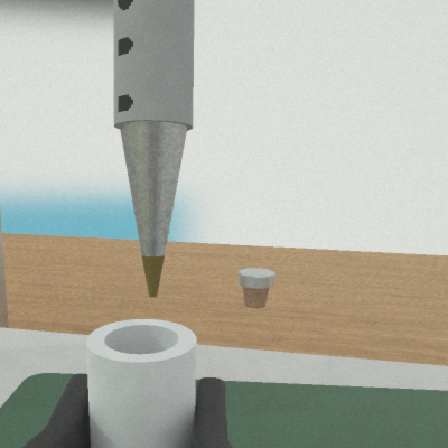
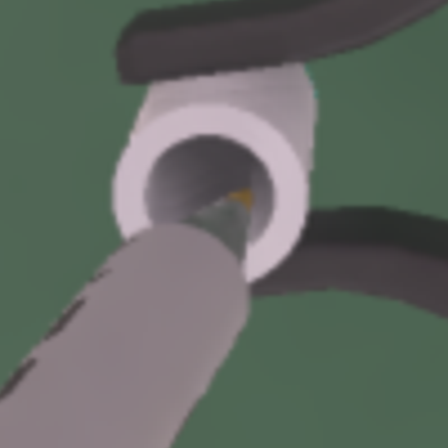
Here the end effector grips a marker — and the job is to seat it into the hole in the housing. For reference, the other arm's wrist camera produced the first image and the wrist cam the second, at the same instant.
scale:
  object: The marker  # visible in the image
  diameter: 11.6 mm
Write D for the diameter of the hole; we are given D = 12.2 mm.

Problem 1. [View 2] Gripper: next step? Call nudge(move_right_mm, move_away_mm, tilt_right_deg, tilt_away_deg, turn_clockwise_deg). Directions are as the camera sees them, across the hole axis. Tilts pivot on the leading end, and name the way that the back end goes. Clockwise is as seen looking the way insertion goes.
nudge(-3.2, 3.6, 9, -4, 0)
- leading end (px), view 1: [152, 297]
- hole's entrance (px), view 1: [141, 338]
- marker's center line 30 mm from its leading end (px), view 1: [153, 93]
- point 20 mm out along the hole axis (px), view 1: [140, 217]
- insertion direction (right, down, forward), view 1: [-0.01, 0.96, 0.26]
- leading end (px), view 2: [246, 194]
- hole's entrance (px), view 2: [209, 197]
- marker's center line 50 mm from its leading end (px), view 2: [85, 420]
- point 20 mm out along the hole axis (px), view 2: [192, 264]
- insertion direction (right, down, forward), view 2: [0.20, -0.30, 0.93]
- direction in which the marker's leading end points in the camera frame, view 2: [0.36, -0.32, 0.88]
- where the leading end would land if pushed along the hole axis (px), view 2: [251, 168]
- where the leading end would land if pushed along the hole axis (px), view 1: [153, 349]

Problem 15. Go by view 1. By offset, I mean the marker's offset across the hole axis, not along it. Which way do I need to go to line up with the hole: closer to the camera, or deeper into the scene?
Deeper into the scene.

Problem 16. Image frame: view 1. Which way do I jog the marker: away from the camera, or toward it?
away
